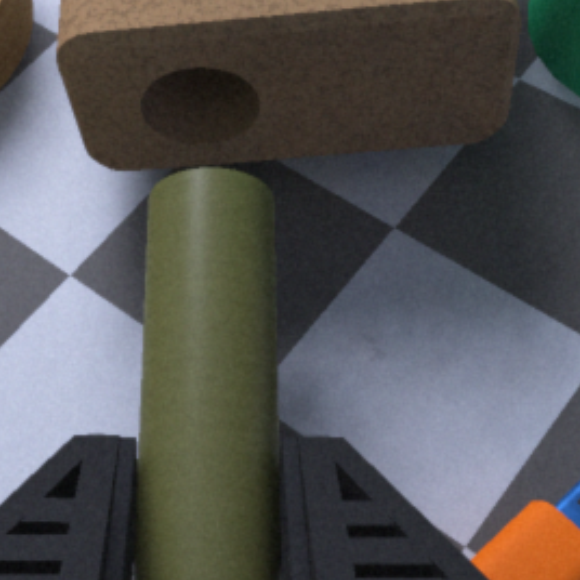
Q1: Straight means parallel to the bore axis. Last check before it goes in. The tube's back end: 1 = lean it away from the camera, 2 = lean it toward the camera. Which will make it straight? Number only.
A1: 2

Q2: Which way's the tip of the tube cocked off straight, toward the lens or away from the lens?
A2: Toward

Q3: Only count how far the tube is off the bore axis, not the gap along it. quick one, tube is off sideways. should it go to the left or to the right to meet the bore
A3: to the left

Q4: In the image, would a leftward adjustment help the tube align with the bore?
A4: Yes

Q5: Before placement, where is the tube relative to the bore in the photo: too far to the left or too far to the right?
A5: It's too far to the right.

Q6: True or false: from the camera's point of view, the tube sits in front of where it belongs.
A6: True

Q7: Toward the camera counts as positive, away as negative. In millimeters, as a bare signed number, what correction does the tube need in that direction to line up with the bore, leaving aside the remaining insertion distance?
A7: -2.8
